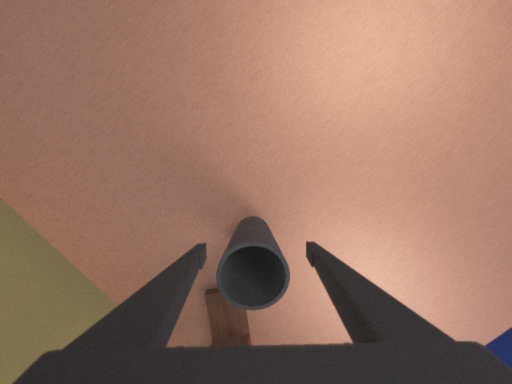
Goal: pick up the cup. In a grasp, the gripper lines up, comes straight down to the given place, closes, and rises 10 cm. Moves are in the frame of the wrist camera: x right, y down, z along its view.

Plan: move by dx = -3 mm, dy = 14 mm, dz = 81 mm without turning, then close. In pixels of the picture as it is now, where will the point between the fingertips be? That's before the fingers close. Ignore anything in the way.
(253, 244)

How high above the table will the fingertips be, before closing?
68 mm

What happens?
It's held firmly, and lifts cleanly.

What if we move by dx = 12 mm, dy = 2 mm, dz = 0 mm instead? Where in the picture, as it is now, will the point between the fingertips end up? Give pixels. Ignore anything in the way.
(275, 252)

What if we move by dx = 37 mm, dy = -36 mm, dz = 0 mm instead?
(315, 193)

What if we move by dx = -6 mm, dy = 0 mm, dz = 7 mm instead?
(247, 246)

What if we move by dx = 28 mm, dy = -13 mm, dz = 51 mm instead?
(290, 220)

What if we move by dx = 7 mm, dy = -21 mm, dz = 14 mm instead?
(266, 214)

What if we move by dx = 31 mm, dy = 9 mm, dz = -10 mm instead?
(308, 268)

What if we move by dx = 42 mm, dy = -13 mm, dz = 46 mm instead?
(308, 220)

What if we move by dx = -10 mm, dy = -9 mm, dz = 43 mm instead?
(244, 225)
